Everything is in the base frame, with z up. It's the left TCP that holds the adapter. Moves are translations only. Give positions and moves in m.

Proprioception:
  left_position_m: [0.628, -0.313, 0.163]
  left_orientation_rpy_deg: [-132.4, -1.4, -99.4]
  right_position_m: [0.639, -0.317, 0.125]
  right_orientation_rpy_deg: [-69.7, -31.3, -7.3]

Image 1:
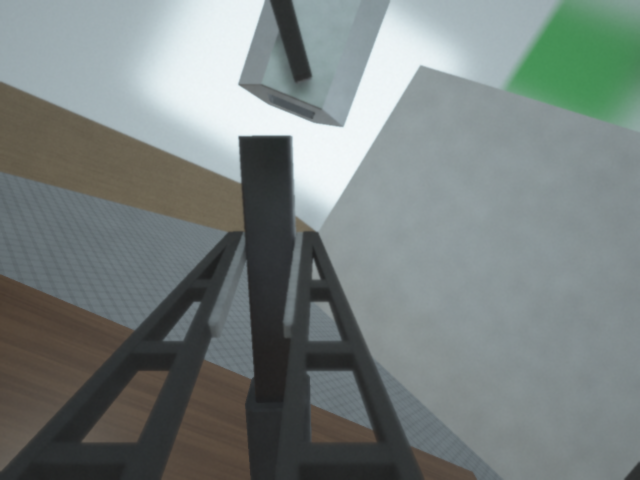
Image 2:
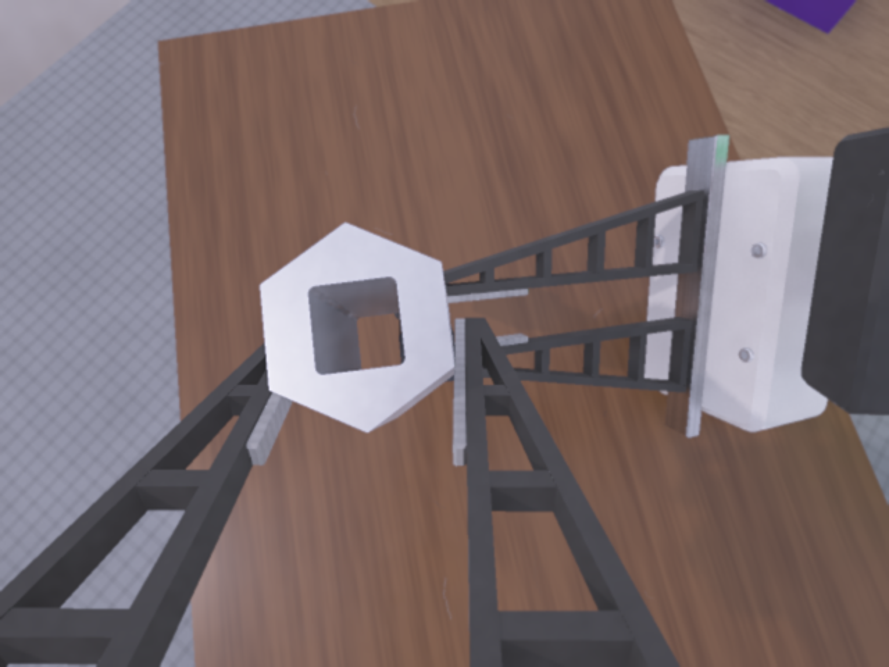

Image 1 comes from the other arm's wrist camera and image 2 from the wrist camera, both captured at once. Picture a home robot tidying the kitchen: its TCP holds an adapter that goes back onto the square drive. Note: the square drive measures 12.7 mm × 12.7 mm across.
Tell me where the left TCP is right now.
[0.628, -0.313, 0.163]
